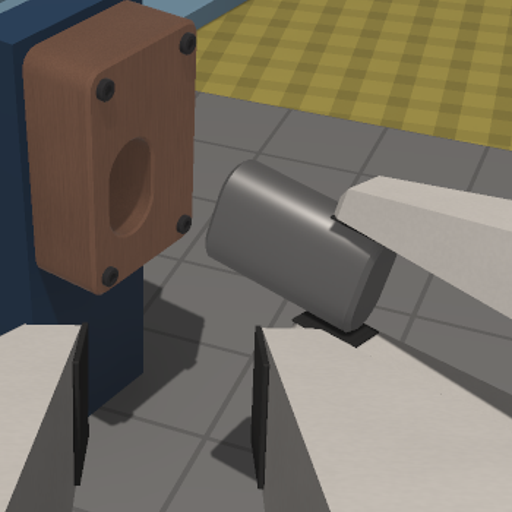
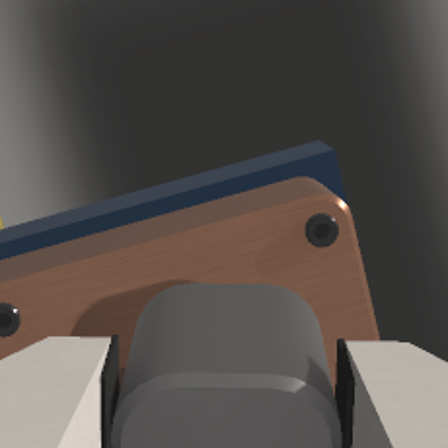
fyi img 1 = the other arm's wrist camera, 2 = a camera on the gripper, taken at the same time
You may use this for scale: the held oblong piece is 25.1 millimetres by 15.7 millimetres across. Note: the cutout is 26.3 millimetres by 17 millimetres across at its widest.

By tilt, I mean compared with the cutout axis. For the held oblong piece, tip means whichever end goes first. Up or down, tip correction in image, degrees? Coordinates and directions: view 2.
Down 2°
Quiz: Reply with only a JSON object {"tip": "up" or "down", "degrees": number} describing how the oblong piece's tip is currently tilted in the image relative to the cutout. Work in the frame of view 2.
{"tip": "up", "degrees": 2}
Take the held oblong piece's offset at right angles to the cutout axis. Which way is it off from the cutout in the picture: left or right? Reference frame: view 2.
Right
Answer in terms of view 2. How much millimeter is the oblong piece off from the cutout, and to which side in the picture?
8.6 mm to the right
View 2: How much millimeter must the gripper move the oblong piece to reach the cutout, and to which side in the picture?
8.6 mm to the left
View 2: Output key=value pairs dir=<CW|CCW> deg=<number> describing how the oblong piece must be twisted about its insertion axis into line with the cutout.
dir=CCW deg=15
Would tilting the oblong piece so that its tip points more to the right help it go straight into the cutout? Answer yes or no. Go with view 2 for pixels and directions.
no
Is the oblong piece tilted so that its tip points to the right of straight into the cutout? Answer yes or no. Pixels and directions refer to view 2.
yes
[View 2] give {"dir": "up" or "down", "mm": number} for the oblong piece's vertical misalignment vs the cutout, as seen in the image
{"dir": "up", "mm": 9.5}
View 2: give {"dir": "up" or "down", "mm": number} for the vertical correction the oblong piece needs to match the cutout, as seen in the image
{"dir": "down", "mm": 9.5}
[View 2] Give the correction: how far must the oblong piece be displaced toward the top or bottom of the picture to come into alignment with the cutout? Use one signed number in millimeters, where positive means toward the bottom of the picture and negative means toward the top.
+9.5 mm
